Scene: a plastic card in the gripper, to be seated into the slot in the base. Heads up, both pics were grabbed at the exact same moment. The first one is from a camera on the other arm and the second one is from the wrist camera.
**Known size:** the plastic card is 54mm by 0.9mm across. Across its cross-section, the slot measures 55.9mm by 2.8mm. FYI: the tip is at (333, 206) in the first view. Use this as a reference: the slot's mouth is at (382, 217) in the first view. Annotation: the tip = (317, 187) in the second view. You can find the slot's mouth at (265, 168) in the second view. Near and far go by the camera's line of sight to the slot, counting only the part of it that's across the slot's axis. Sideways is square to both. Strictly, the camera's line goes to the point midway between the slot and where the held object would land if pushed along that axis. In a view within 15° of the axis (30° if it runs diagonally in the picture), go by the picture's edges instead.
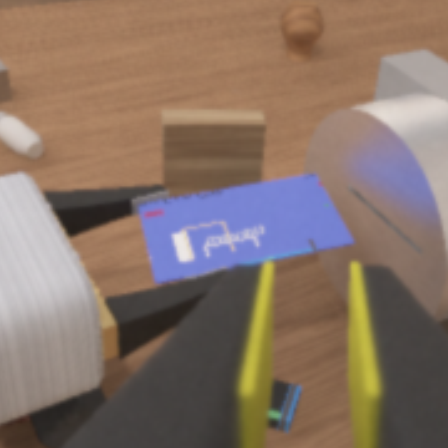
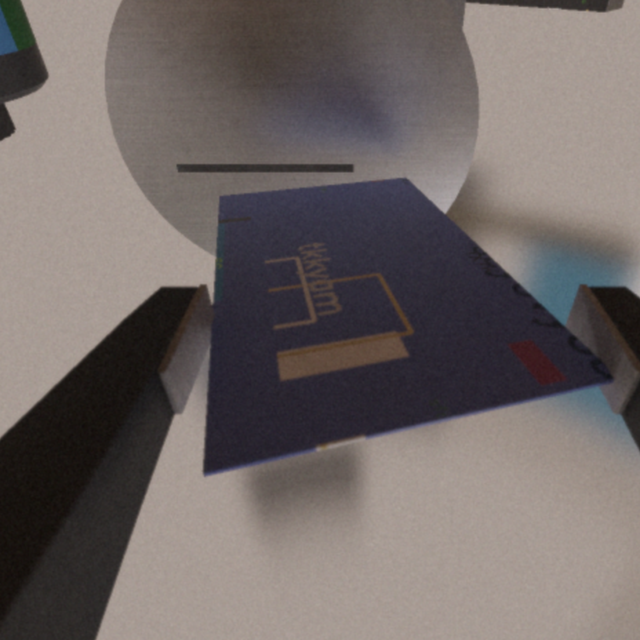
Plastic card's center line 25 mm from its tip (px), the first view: (282, 216)
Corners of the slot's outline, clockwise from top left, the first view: (348, 183), (422, 250), (421, 255), (347, 188)
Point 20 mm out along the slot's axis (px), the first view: (347, 229)
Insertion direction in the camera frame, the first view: [0.83, -0.22, 0.52]
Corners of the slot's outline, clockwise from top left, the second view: (176, 164), (353, 164), (353, 172), (178, 172)
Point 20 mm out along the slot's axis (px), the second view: (252, 196)
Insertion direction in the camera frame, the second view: [0.00, -0.56, 0.83]
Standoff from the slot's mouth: 15.3 mm
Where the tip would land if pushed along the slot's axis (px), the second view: (321, 166)
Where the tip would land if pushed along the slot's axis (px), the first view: (360, 198)
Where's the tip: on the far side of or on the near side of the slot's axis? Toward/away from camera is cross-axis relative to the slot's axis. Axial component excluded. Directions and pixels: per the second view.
Near side
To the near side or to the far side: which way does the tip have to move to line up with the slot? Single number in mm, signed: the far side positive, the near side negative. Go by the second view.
7.0
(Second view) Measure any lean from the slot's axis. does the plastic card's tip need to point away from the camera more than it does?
no
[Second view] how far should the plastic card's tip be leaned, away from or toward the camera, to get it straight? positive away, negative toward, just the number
-11°
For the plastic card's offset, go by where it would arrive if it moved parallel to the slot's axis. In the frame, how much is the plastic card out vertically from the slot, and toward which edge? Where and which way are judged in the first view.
11.7 mm, toward the top edge
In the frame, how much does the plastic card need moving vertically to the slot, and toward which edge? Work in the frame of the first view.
11.7 mm, toward the bottom edge
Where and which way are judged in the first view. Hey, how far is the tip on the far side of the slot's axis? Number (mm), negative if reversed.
13.3
